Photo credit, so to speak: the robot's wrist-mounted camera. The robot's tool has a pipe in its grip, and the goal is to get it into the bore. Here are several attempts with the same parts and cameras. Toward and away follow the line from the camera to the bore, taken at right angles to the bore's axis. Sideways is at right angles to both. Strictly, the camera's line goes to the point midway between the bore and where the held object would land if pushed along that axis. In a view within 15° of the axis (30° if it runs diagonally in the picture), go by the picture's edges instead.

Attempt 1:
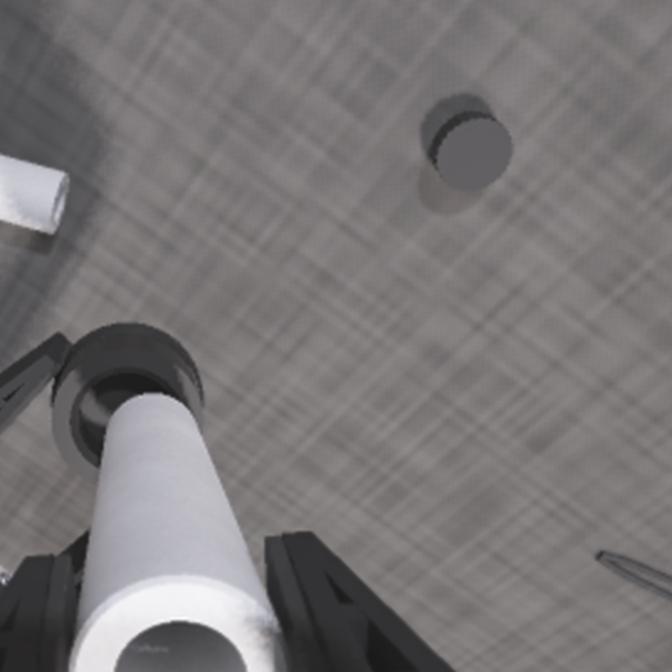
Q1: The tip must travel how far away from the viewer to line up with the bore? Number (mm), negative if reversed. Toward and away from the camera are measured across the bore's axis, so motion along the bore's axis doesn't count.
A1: -3.4
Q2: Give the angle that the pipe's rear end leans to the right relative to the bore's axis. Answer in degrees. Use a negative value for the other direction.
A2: 0

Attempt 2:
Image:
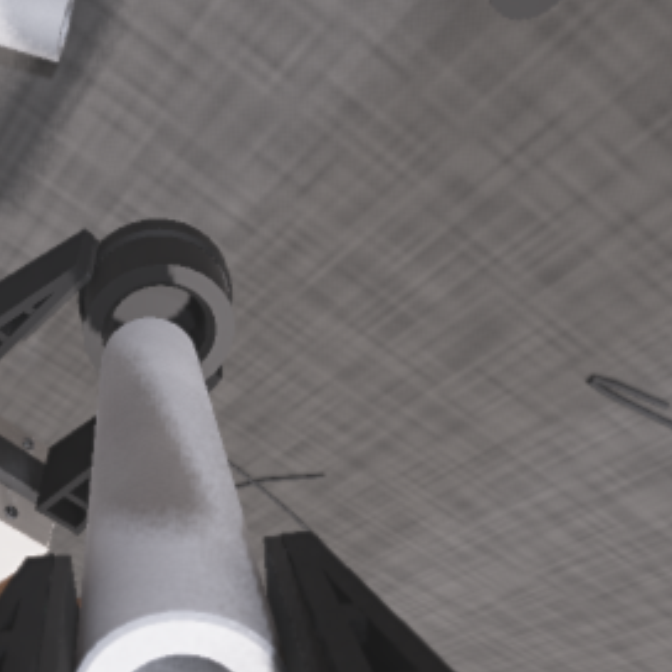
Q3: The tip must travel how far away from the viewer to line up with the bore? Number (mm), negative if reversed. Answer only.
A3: 0.0

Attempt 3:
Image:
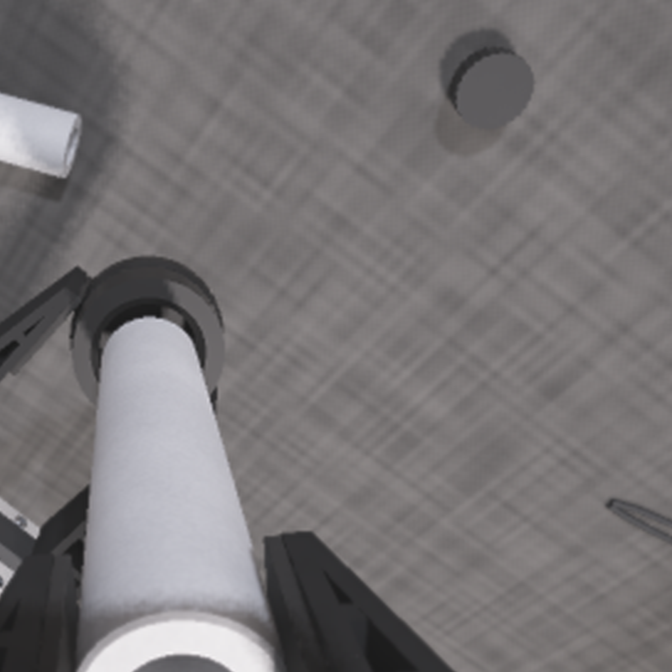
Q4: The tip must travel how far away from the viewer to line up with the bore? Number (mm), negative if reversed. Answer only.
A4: 0.0
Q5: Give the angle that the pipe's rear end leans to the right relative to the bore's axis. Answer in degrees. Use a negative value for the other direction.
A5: 0

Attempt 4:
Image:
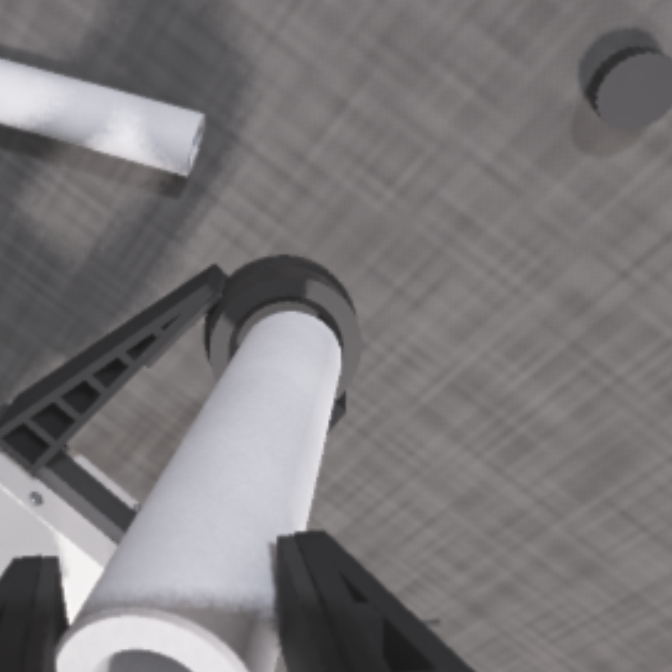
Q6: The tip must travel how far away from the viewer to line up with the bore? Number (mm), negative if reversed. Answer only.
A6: 4.1
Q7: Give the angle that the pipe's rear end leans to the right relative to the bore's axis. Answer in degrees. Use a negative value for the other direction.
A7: -11
